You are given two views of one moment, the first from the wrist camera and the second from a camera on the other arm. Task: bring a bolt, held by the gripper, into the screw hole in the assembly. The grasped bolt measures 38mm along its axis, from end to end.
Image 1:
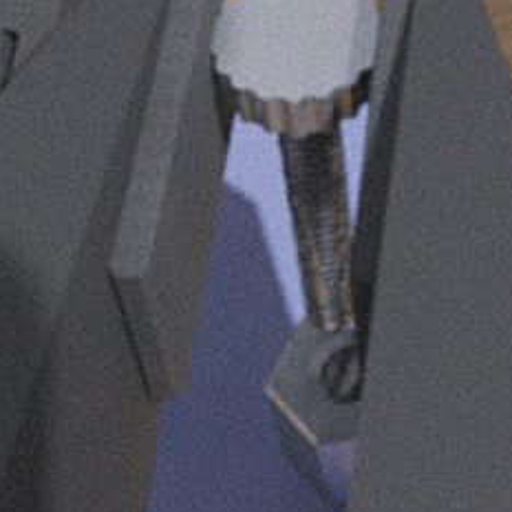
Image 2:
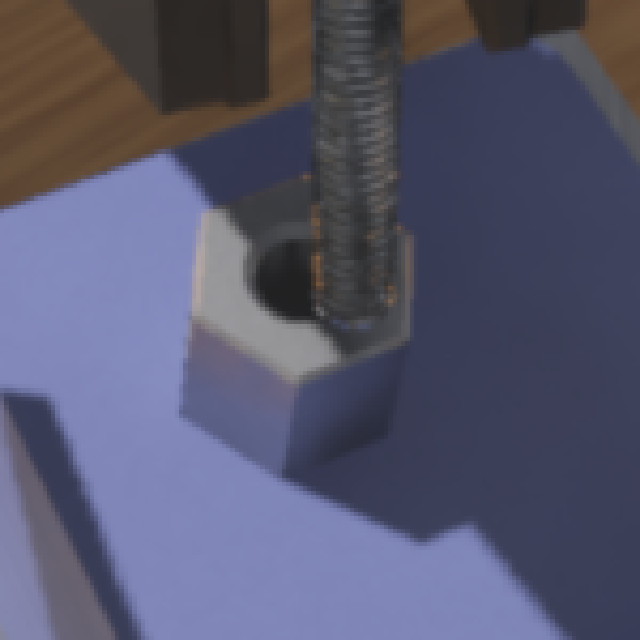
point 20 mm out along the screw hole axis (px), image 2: [336, 76]
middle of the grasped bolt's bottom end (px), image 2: [354, 295]
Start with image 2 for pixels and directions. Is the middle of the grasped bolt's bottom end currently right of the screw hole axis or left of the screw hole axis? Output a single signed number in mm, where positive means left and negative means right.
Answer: -3
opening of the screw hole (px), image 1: [352, 368]
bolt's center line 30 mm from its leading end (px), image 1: [305, 99]
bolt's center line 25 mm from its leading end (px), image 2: [357, 19]
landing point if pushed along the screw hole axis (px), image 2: [348, 322]
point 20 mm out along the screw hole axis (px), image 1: [318, 226]
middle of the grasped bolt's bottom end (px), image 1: [332, 309]
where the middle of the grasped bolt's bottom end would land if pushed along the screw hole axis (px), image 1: [337, 329]
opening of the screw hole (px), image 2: [304, 272]
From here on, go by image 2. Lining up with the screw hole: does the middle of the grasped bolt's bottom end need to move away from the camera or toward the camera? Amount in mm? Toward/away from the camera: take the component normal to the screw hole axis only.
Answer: away, 3 mm
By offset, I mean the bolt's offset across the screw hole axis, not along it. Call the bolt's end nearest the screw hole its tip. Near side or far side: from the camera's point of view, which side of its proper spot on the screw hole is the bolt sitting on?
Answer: Near side
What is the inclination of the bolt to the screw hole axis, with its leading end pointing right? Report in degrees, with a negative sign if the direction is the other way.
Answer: 6
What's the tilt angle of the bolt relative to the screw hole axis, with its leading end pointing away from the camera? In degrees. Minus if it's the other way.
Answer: -2
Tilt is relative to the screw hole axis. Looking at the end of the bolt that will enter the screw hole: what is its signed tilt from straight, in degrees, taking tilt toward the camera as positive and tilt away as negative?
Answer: 2°
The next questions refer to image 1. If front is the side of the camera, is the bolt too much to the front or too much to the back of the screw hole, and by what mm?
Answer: Too much to the back, 4 mm.
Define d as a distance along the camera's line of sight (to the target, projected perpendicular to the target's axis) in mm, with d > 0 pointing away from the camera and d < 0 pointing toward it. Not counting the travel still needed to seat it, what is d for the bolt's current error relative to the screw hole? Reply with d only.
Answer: 4
